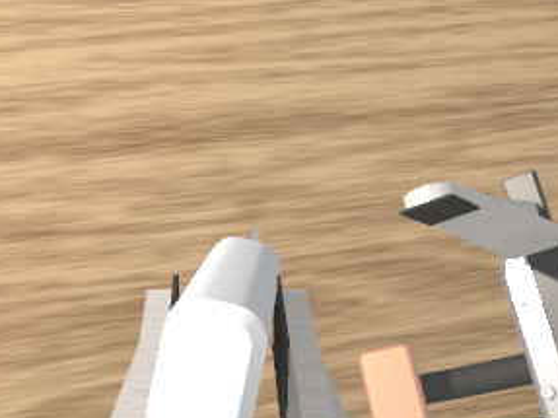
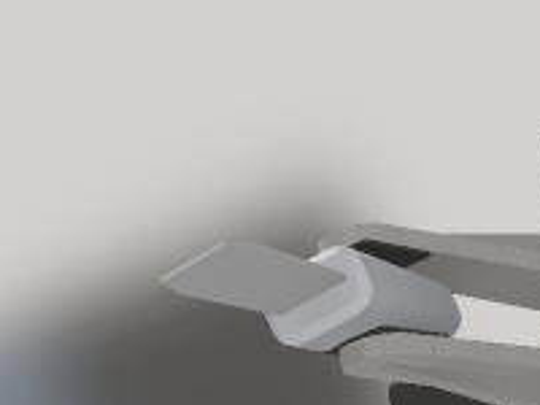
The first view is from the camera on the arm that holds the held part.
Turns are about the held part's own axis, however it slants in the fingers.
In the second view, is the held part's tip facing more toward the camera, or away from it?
Toward
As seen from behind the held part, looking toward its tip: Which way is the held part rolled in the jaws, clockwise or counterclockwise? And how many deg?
Clockwise, 12°
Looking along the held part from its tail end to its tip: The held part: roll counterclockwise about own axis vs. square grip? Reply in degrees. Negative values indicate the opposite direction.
-12
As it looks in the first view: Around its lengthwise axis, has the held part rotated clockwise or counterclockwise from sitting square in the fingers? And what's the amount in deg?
Clockwise, 12°
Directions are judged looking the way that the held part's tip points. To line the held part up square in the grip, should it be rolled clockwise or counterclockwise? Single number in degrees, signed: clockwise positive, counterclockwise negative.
-12
